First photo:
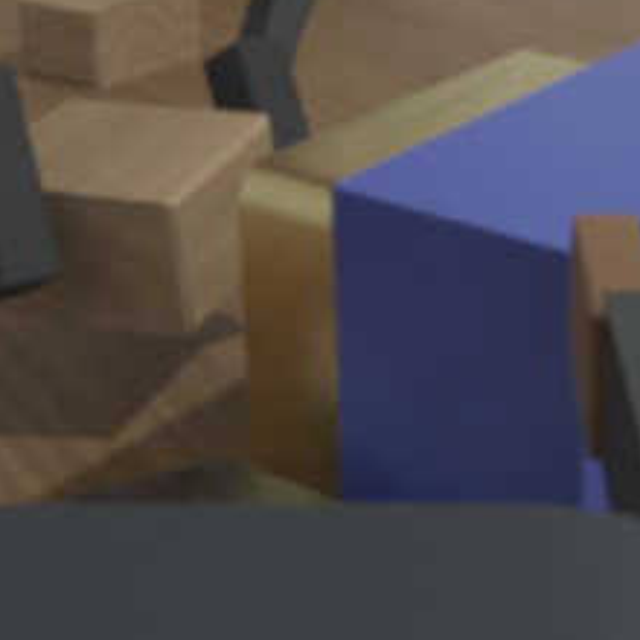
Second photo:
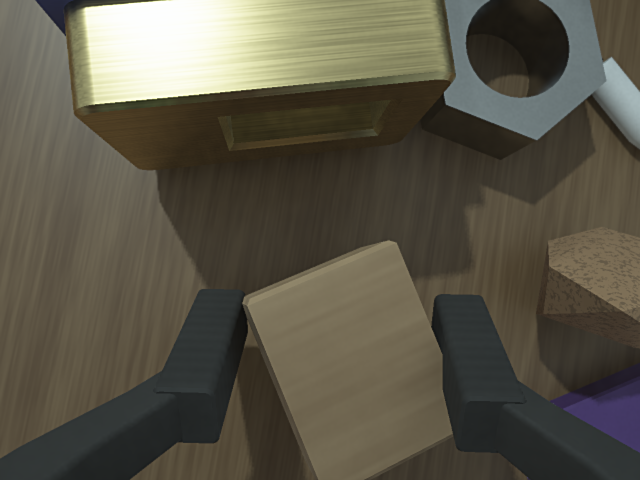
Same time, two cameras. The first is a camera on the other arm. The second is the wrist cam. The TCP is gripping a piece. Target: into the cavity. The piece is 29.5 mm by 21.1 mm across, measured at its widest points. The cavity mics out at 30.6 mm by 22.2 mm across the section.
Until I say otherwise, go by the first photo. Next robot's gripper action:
Tilt the piece's tail end 10° up in the image and 12° away from the camera, pivoting on its leading end. Turn it 7° counterclockwise, as seen from its tail end. Shift the piece 3.2 mm towards the camera. Then push it straight in.
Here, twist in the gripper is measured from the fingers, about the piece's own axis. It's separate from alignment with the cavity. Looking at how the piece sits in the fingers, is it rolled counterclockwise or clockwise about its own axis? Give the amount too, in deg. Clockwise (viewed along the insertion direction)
15° clockwise
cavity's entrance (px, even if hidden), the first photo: (369, 264)
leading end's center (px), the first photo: (234, 221)
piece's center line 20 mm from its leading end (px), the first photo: (118, 209)
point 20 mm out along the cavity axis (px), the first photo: (260, 229)
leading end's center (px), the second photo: (311, 270)
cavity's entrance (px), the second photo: (307, 127)
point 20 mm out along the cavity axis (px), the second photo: (320, 227)
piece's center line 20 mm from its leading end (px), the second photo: (350, 364)
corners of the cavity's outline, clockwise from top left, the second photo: (225, 118), (395, 101), (373, 134), (234, 149)
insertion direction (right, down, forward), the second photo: [-0.13, -0.99, 0.07]
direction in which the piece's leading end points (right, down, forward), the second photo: [-0.38, -0.93, 0.00]
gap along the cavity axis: 28.1 mm
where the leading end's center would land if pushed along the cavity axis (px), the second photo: (294, 131)
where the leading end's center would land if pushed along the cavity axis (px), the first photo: (382, 268)
